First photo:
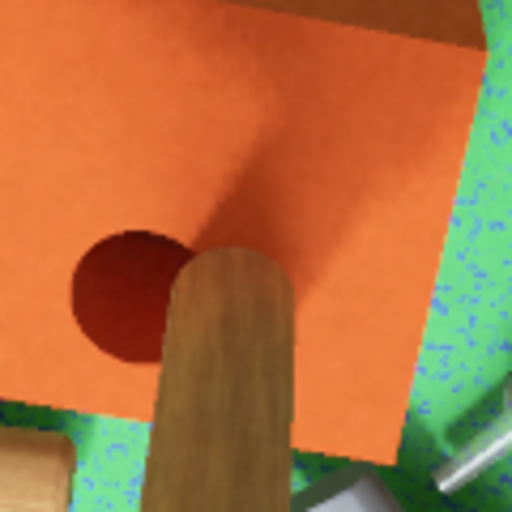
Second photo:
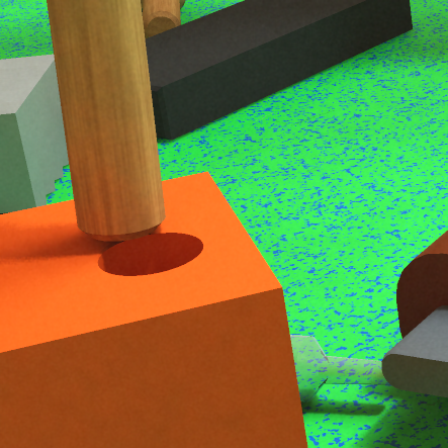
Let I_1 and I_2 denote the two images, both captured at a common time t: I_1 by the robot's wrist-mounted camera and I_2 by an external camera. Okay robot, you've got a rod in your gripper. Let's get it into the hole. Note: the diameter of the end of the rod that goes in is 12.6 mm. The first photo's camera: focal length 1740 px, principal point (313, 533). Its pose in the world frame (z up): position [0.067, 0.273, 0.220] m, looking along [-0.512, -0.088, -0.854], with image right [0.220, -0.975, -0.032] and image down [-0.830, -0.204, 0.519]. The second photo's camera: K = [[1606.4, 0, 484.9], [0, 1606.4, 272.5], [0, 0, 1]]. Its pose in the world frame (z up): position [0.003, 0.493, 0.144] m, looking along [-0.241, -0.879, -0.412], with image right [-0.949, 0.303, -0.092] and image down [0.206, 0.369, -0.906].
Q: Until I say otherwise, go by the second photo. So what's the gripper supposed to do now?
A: Tilt the rod's tail end 4° left and 3° to the near side, pivoting on its tip. Shift the rod 3 mm right and 9 mm to the near side. Then slide it straight in.
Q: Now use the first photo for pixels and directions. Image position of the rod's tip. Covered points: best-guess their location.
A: (234, 296)
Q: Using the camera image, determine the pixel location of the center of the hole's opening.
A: (142, 299)
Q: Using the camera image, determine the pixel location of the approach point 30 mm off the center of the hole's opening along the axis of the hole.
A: (102, 439)
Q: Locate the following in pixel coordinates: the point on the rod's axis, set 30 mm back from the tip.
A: (219, 460)
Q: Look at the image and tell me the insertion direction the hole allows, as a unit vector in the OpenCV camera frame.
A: [0.03, -0.52, 0.85]
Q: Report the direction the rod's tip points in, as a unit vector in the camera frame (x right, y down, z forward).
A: [0.01, -0.58, 0.81]
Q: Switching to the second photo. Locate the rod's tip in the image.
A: (123, 230)
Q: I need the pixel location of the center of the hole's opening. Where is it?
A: (150, 253)
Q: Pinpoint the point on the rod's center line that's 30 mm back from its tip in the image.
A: (97, 25)
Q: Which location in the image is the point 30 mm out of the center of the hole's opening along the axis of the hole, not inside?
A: (110, 48)
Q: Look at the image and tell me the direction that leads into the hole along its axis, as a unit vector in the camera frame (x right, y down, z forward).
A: [0.09, 0.91, 0.41]
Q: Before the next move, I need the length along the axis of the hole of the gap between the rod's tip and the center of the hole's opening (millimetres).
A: 1 mm
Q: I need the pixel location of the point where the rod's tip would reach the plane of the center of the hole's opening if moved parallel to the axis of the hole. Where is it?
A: (124, 235)
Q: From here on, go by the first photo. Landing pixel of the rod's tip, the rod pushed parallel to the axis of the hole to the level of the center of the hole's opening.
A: (234, 293)
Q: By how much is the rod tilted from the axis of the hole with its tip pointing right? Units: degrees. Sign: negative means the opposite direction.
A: -2
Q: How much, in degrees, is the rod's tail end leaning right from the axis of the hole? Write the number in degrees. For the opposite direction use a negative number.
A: +2
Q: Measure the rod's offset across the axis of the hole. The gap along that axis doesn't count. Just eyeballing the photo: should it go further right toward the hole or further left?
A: It should go further left.
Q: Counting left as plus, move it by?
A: 9 mm
